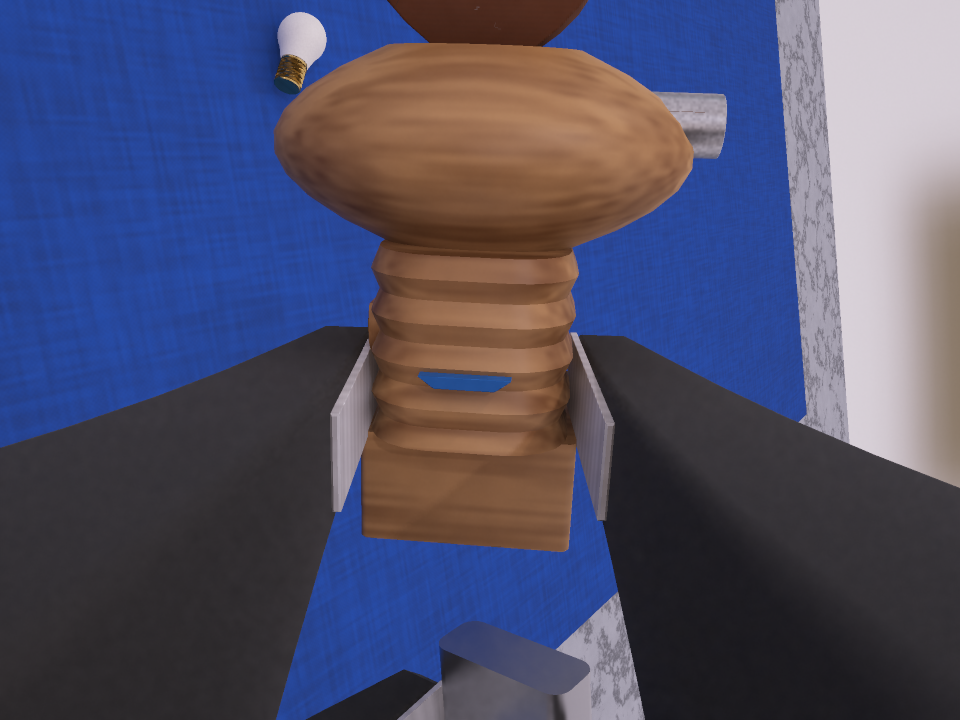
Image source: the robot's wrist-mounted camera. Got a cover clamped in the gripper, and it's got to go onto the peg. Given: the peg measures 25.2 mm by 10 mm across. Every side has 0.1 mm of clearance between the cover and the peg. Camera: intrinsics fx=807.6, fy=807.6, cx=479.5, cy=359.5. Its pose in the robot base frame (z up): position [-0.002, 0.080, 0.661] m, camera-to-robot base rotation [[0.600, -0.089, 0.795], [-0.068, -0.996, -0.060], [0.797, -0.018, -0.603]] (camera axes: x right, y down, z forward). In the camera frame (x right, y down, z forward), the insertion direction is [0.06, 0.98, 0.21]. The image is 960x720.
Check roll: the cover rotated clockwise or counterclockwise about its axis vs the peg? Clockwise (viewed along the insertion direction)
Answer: counterclockwise
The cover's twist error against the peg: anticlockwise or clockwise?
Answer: The twist error is anticlockwise.
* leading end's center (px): x=468, y=519
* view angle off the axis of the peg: 58°
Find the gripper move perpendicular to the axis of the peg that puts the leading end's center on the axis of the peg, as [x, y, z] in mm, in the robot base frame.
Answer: [-1.0, -0.9, 7.7]
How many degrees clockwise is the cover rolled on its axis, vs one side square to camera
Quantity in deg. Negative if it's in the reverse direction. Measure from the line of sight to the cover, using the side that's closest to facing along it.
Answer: 5
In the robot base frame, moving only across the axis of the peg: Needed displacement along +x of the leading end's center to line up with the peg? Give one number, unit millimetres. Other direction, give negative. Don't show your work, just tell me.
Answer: -1.0
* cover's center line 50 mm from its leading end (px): x=479, y=200
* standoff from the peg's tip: 20.8 mm
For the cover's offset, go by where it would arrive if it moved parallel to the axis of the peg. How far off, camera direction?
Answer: 5.5 mm too far from the camera.
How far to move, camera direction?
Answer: 5.5 mm toward the camera.
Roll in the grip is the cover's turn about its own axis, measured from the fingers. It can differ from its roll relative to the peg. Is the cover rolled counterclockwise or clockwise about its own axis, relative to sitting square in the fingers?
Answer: clockwise
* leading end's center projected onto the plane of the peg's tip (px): x=476, y=637
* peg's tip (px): x=511, y=654
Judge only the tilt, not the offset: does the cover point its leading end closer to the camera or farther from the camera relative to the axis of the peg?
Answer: farther
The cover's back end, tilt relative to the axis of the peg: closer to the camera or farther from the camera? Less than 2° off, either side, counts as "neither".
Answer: closer
